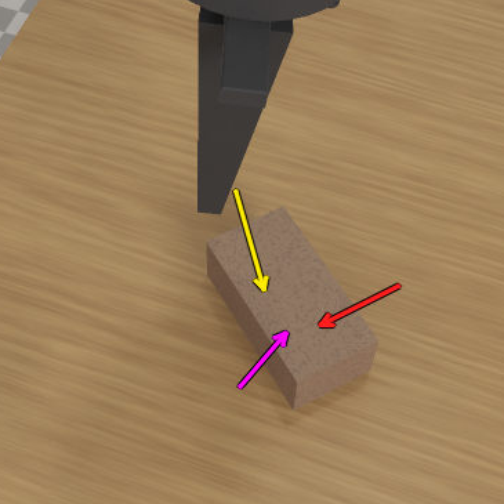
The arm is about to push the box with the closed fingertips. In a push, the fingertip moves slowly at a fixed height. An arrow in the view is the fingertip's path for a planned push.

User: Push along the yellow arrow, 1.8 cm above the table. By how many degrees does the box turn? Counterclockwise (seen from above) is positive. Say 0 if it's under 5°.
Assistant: 9
